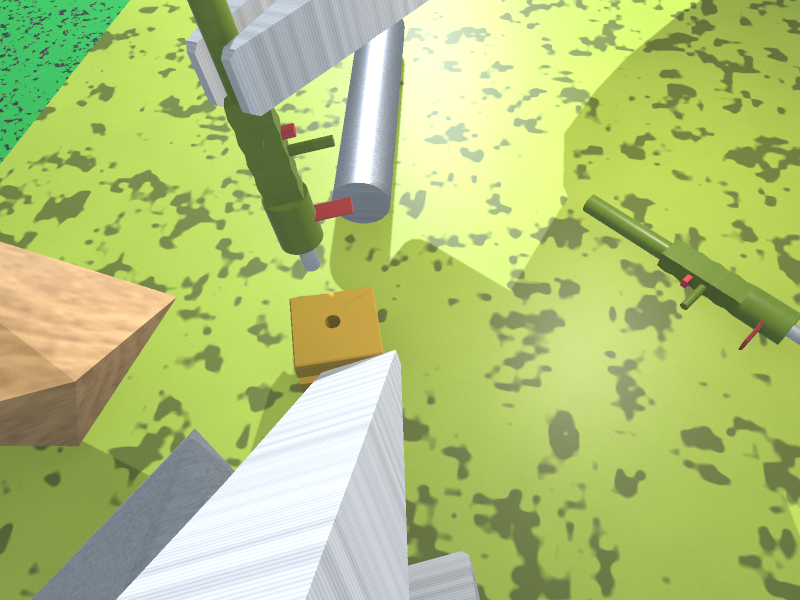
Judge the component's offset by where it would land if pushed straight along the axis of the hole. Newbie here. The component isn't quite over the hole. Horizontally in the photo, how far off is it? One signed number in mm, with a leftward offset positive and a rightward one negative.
+1.8 mm
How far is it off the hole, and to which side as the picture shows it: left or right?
1.8 mm to the left
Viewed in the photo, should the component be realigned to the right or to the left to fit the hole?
Right
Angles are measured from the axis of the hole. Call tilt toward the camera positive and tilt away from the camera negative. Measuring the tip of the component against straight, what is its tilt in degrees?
+5.2°
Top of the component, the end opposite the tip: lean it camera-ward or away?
Camera-ward
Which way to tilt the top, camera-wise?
Toward the camera.
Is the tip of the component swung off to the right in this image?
Yes.
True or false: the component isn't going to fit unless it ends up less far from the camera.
True
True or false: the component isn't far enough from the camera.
False
